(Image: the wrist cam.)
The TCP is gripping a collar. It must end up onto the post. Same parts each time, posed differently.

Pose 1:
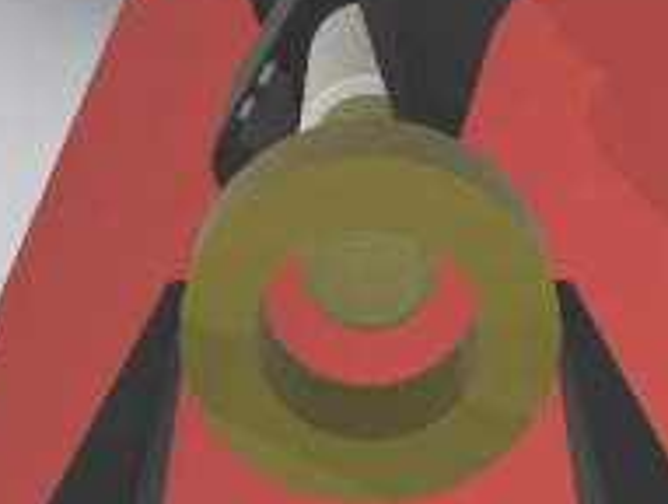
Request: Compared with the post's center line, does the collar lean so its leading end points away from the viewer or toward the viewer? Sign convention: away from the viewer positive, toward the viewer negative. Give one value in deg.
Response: 0
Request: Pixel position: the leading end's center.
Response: [369, 288]
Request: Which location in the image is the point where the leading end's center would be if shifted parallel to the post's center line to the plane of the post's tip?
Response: [369, 273]
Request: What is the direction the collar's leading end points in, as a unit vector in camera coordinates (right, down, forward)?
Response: [0.02, -0.38, 0.93]

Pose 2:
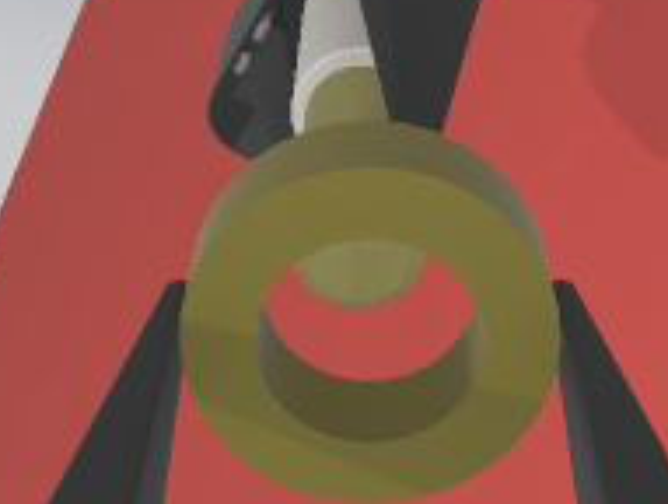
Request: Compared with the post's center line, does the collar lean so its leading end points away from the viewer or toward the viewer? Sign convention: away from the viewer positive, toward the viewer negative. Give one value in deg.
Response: 0
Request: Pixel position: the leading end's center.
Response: [369, 287]
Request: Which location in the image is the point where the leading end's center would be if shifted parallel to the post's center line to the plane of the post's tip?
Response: [369, 236]
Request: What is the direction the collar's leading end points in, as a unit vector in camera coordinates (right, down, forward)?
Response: [0.02, -0.44, 0.90]

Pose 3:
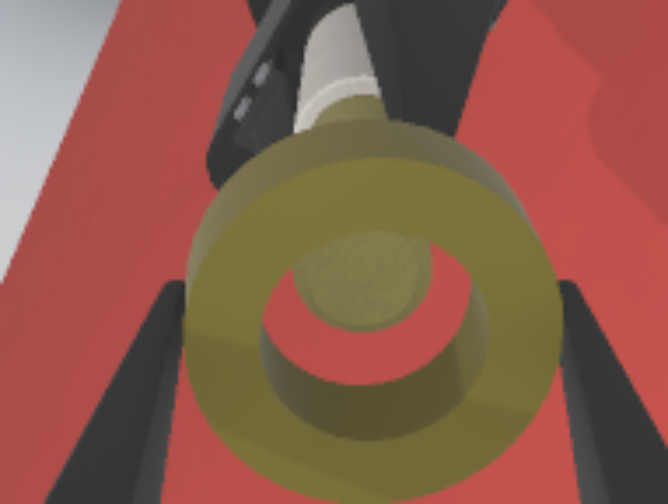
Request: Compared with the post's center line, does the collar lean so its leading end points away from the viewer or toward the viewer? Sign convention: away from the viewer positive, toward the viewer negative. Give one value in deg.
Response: 0
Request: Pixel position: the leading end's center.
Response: [363, 288]
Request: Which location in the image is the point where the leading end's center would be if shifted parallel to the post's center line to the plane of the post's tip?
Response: [363, 273]
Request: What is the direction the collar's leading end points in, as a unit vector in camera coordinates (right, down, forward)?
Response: [-0.07, -0.38, 0.92]

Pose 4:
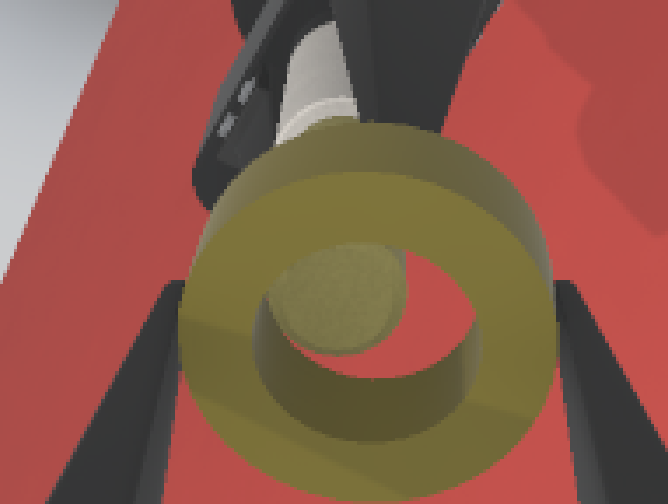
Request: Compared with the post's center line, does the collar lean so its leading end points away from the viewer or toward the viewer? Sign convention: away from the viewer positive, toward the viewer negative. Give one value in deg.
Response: -5
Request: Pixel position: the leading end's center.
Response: [373, 286]
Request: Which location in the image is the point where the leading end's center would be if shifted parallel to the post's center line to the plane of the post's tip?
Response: [372, 271]
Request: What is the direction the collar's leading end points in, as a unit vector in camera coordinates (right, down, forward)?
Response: [0.08, -0.46, 0.89]

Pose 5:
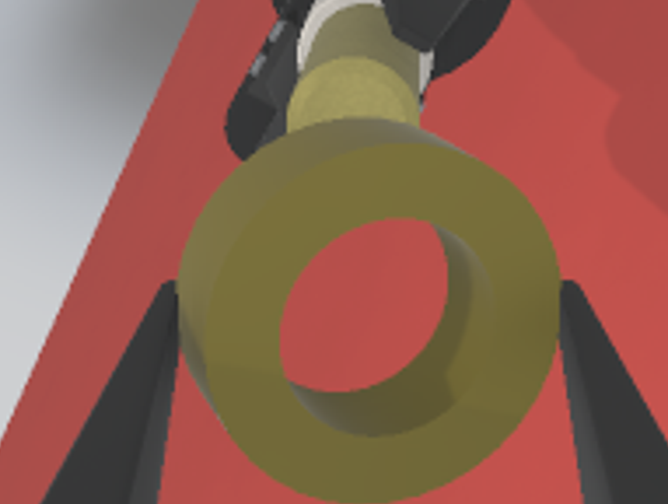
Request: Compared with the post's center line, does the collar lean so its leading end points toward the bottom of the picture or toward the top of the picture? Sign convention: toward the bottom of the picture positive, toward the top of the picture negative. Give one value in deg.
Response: 0
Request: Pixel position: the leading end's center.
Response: [348, 291]
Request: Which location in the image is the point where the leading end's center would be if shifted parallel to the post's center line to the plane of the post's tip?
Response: [354, 242]
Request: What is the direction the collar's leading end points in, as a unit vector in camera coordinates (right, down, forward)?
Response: [-0.31, -0.29, 0.91]

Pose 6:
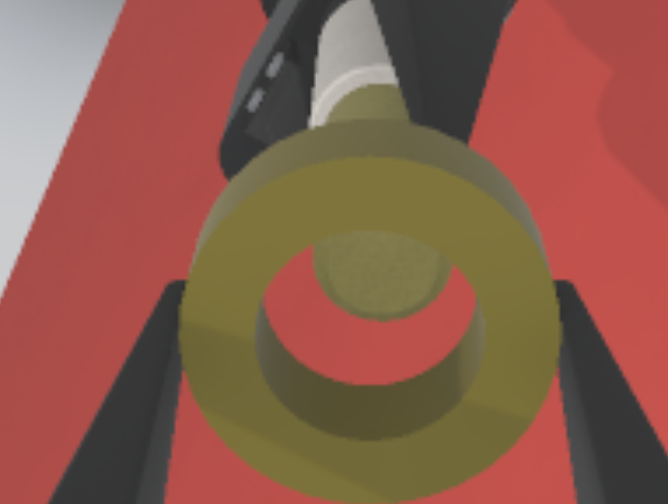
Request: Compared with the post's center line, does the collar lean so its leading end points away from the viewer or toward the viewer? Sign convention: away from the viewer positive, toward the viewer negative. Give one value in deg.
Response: 0
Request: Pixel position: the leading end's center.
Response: [369, 288]
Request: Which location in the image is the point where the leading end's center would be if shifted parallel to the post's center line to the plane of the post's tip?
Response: [369, 275]
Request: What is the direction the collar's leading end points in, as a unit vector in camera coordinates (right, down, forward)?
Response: [0.02, -0.38, 0.93]

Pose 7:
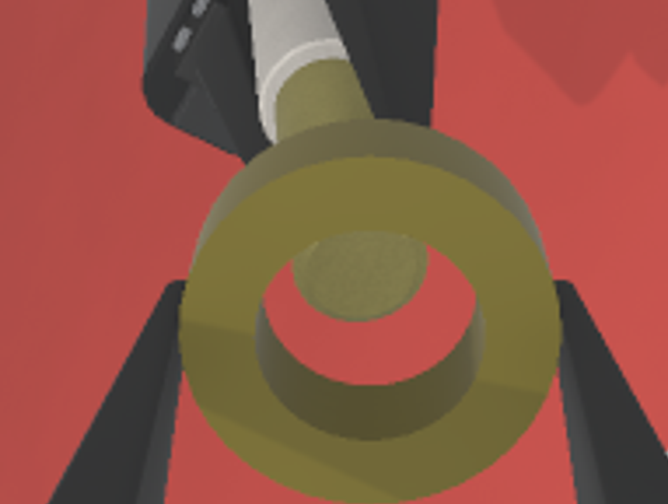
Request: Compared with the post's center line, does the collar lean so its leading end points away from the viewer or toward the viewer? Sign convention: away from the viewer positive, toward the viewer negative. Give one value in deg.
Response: 8
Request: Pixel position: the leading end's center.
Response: [369, 288]
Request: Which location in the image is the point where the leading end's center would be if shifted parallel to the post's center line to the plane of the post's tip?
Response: [361, 250]
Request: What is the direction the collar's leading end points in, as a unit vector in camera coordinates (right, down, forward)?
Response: [0.02, -0.38, 0.93]
